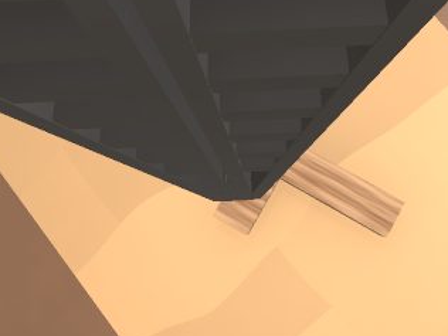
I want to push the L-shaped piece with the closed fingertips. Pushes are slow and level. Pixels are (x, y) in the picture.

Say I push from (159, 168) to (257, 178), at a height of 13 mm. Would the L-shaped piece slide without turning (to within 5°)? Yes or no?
Yes
